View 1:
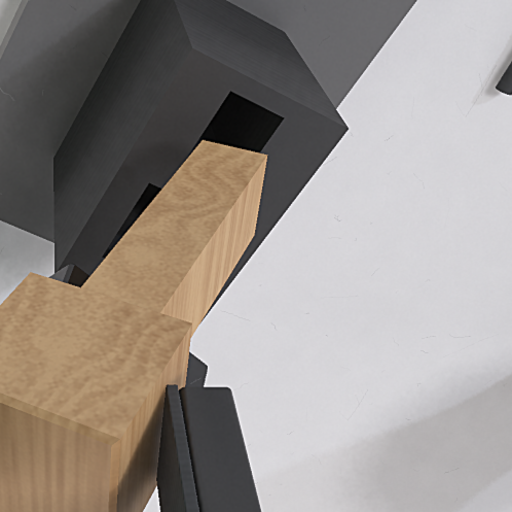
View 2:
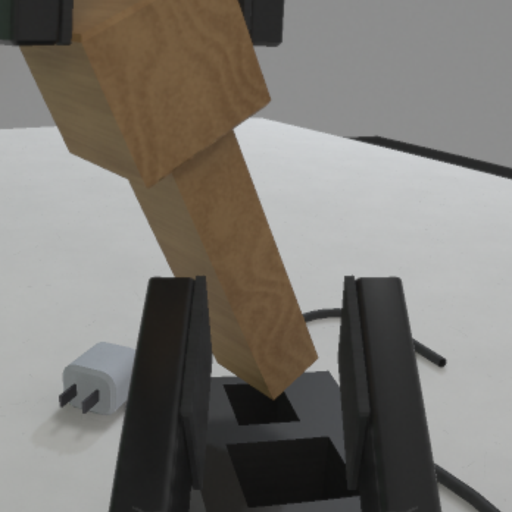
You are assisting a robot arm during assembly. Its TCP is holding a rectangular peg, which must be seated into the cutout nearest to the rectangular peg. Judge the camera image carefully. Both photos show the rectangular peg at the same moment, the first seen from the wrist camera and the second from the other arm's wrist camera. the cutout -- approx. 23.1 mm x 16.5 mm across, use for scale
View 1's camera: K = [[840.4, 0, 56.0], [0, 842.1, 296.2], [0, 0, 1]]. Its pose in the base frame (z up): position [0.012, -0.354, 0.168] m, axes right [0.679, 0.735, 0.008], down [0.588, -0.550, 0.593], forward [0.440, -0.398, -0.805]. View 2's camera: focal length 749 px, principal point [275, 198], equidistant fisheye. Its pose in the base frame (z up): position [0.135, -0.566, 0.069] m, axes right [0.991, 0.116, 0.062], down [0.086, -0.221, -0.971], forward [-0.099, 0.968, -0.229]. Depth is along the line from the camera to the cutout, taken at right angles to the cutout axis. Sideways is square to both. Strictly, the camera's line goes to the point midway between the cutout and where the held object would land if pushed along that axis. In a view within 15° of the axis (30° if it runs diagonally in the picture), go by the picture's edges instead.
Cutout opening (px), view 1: [232, 141]
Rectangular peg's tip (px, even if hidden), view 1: [230, 186]
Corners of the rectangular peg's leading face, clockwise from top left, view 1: [208, 143], [263, 156], [251, 227], [200, 213]
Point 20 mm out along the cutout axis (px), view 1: [247, 178]
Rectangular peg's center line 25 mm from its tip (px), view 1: [194, 236]
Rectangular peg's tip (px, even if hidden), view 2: [268, 363]
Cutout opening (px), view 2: [260, 402]
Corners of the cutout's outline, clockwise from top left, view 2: [222, 384], [279, 381], [300, 421], [238, 425]
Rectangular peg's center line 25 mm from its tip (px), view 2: [237, 295]
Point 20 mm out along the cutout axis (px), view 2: [264, 336]
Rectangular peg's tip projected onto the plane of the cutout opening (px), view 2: [265, 412]
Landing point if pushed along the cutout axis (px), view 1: [220, 159]
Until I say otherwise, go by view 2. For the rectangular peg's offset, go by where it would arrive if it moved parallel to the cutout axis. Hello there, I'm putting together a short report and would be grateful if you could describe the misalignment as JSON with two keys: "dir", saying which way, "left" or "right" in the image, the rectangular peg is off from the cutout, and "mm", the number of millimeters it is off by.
{"dir": "right", "mm": 1.5}
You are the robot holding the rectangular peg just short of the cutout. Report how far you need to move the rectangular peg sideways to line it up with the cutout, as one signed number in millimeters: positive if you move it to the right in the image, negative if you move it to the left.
-1.5 mm
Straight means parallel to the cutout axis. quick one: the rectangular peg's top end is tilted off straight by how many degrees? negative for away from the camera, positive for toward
+21°
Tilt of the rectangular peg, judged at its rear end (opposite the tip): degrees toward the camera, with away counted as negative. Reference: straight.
21°
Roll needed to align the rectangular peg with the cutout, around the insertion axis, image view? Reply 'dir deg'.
cw 27
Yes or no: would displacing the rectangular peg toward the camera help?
No
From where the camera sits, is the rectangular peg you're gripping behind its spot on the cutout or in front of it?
In front
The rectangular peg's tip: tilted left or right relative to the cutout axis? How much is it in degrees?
19° right
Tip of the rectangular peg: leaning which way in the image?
Right
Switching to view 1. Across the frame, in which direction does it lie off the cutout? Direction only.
left
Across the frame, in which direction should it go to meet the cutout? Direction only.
right
